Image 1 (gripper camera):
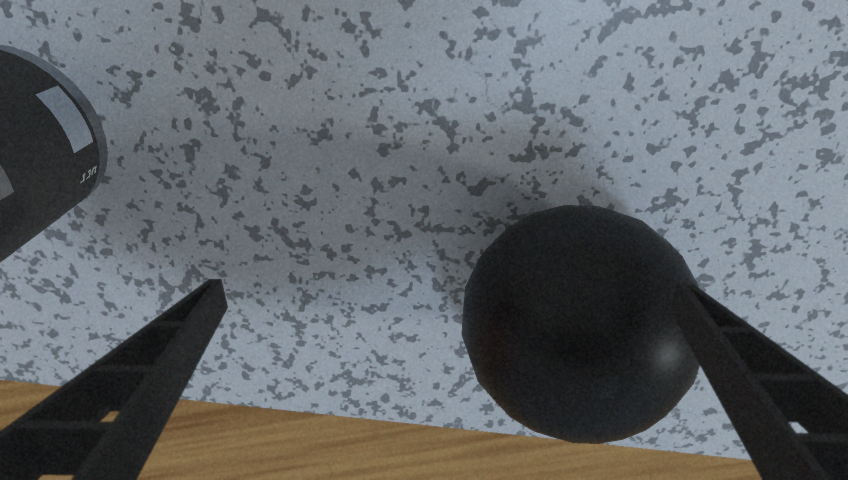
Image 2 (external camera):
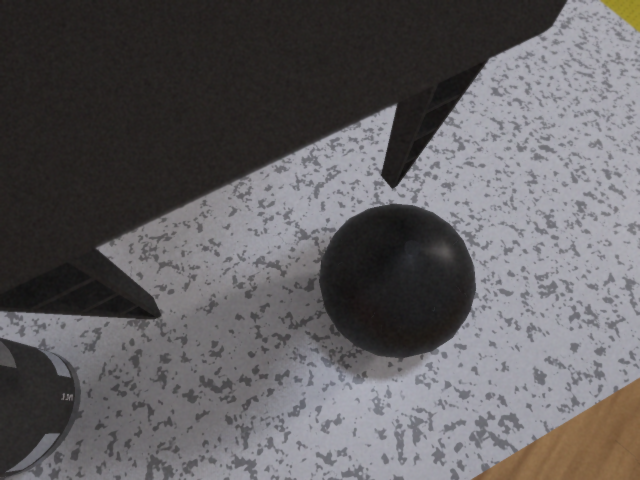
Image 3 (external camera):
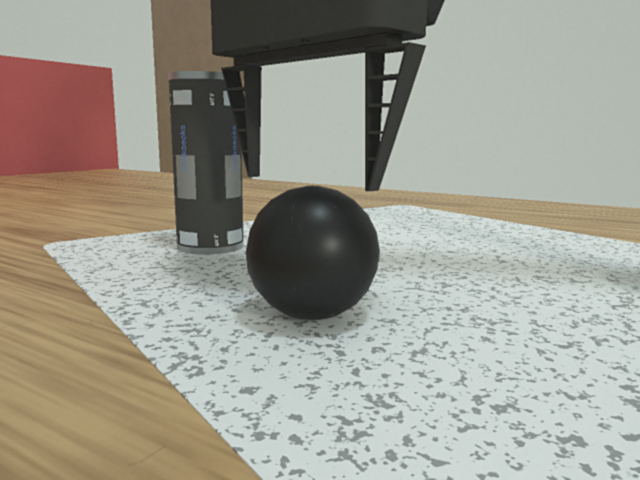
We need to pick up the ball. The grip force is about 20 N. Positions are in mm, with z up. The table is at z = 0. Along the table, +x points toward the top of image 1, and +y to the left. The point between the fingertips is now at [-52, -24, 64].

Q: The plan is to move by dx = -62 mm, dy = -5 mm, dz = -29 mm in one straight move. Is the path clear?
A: No.

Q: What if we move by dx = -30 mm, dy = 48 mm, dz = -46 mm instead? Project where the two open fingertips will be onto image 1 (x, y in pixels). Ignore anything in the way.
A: [143, 286] and [447, 288]

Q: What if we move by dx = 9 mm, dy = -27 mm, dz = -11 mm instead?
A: [350, 236] and [786, 238]

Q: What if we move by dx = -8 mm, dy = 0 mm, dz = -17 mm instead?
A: [253, 281] and [642, 284]
